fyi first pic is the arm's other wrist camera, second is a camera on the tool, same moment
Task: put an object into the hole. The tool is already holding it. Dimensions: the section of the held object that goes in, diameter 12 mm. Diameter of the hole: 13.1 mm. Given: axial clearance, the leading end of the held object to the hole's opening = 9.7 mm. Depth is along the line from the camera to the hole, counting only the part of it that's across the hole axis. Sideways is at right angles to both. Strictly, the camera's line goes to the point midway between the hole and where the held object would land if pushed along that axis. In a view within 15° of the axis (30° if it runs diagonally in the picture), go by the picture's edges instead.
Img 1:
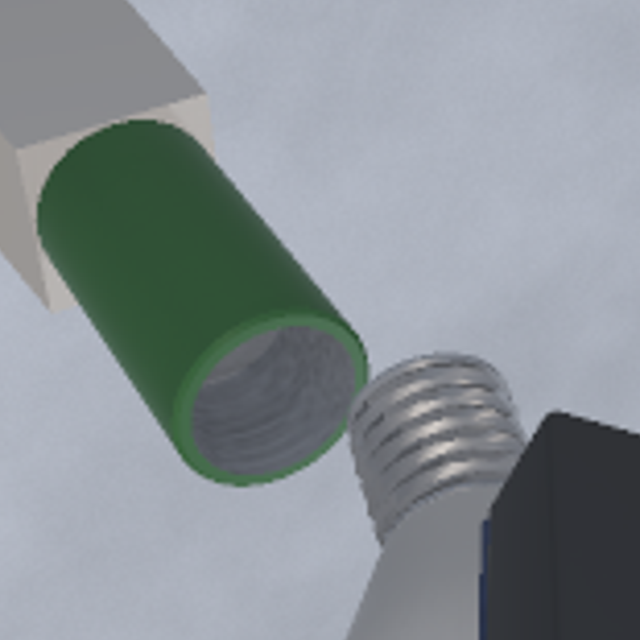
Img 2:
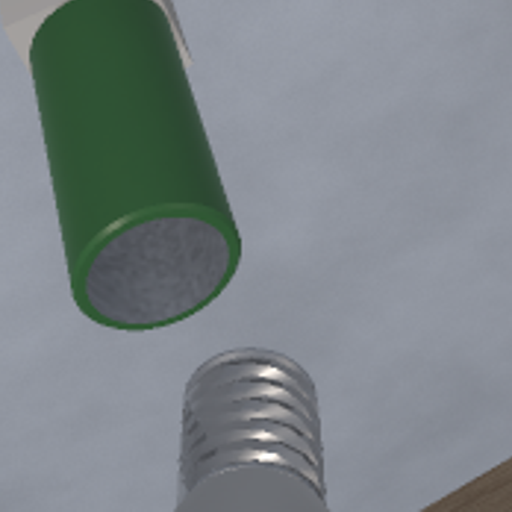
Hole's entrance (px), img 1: (274, 402)
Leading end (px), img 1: (425, 405)
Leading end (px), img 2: (250, 398)
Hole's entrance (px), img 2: (158, 271)
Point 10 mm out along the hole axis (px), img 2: (184, 371)
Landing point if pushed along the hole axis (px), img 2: (221, 301)
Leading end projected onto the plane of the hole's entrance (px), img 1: (364, 330)

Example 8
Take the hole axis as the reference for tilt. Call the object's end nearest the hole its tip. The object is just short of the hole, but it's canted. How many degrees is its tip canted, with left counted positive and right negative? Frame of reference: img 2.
-13°

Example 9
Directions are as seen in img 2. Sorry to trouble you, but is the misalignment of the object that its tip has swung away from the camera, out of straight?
Yes

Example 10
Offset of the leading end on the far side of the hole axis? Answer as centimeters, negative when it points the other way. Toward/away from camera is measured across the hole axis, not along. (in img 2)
0.7

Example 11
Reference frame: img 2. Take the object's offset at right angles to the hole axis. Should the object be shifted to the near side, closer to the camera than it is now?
Yes
